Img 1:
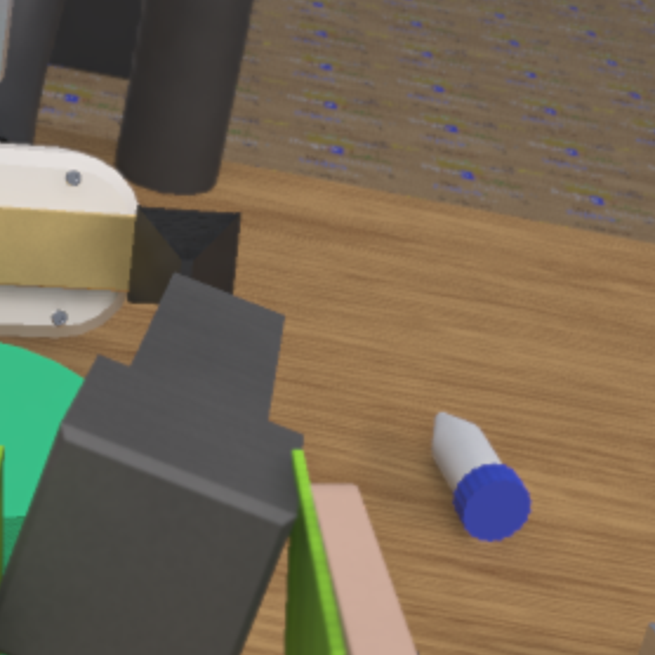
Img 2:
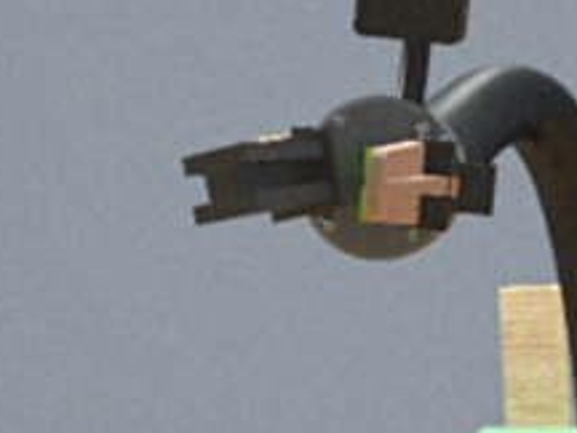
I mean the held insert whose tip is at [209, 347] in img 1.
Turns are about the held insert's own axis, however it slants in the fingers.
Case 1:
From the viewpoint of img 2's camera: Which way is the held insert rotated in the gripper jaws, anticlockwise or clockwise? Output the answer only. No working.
Anticlockwise
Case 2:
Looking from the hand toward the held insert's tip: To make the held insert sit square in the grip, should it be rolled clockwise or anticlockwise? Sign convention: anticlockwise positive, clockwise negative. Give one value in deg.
18.8
